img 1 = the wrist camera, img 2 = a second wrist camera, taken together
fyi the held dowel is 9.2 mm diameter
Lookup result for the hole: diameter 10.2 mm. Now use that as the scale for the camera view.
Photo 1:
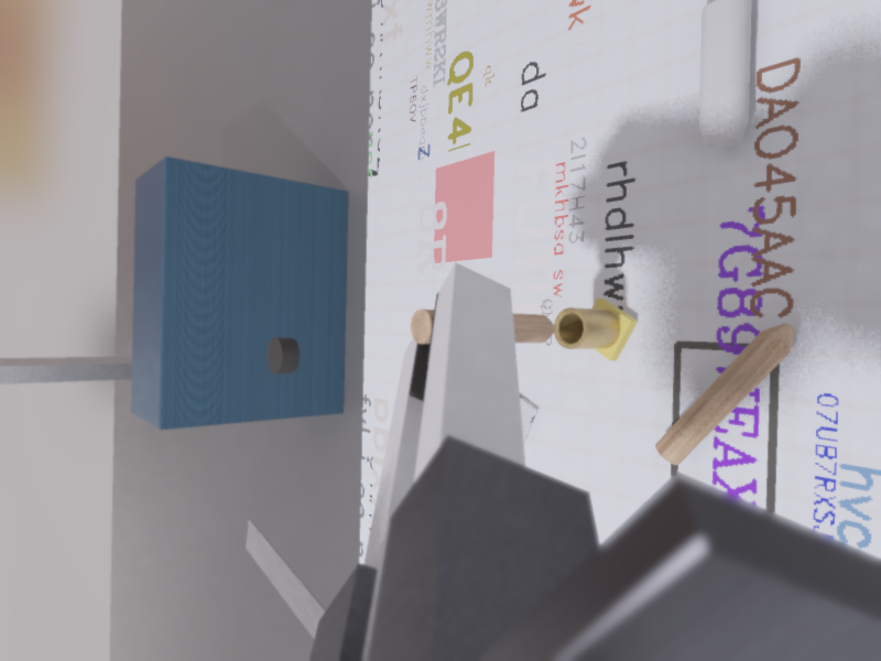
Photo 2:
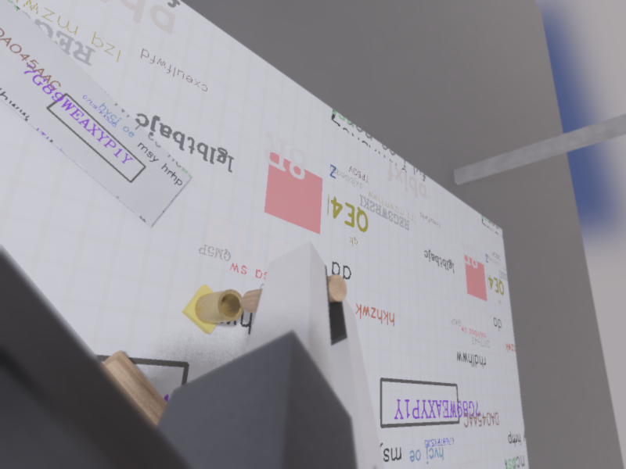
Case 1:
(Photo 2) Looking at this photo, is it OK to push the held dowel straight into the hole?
Yes. It's lined up and straight, so slide it straight in.

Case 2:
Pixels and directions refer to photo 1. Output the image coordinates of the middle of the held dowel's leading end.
[551, 329]

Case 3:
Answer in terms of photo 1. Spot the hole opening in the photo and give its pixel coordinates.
[569, 328]

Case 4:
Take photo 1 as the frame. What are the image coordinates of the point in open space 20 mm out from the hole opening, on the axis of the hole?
[530, 327]

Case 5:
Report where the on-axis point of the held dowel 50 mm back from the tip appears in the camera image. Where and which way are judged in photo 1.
[432, 326]

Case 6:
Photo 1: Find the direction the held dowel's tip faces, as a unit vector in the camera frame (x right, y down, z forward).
[0.77, 0.01, 0.64]

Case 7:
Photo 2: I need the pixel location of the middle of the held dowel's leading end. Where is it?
[243, 302]

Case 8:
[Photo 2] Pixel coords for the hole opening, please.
[231, 305]

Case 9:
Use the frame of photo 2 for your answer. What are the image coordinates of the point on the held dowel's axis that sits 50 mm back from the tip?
[329, 289]

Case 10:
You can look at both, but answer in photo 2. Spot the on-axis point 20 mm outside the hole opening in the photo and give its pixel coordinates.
[259, 300]

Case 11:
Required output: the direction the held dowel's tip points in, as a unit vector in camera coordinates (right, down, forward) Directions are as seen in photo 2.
[-0.71, 0.21, 0.67]

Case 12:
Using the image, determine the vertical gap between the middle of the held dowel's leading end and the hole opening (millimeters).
9.3 mm

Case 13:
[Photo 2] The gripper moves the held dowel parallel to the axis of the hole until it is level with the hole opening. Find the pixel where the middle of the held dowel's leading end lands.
[230, 304]

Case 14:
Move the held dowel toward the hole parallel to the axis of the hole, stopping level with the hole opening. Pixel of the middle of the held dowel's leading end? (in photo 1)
[569, 329]
